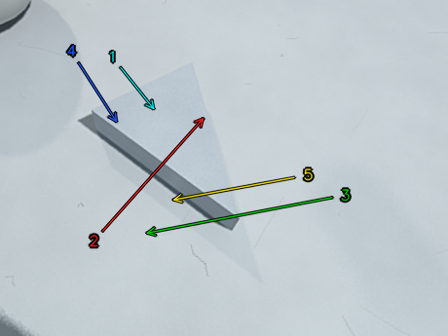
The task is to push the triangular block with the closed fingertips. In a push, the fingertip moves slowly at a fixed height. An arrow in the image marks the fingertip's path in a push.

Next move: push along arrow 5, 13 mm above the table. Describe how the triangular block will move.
It slides, and turns clockwise by about 40° (seen from above).
